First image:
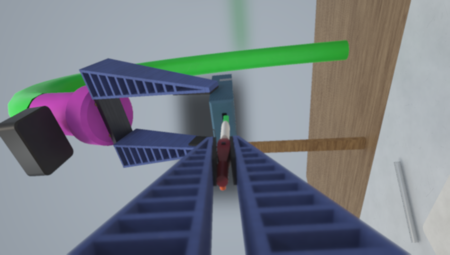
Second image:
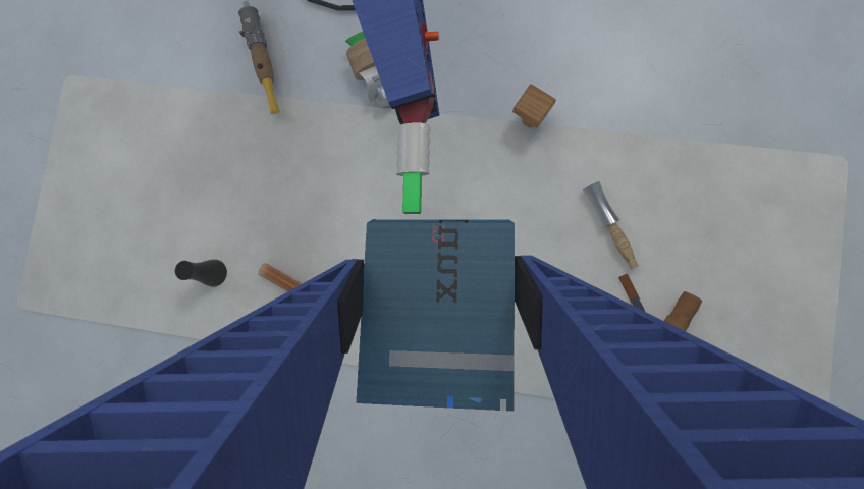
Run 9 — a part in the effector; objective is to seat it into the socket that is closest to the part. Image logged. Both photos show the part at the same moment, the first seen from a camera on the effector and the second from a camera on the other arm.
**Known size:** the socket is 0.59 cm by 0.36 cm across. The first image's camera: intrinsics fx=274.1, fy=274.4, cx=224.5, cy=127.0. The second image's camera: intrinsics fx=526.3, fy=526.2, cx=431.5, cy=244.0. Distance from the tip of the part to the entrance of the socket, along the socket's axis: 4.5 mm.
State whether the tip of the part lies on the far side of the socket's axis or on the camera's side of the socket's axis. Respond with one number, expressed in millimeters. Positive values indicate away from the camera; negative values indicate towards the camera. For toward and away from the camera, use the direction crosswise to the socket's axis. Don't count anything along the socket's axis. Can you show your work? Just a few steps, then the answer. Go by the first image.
The first image: tip at [226, 119], socket at [224, 116]
The second image: tip at [411, 212], socket at [411, 225]
Let g be the gap along the axis, d the offset away from the first image's camera, and s the offset to the right in the first image
s ≈ 1.2 mm
In the first image it looks 1.7 mm out along the axis: 0.46 g + 0.89 d - 0.01 s = 1.7
In the second image it looks 4.1 mm out along the axis: 0.97 g + 0.06 d - 0.22 s = 4.1
Solving: g = 4.5 mm, d = -0.4 mm
Answer: -0.4
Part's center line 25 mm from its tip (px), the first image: [225, 138]
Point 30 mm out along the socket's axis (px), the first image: [224, 139]
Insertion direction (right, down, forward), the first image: [0.00, -0.50, 0.87]
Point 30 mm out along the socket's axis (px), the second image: [415, 137]
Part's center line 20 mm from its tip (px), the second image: [413, 153]
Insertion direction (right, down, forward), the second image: [-0.03, 0.98, -0.19]
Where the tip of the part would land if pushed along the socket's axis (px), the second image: [411, 226]
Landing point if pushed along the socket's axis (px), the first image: [226, 116]
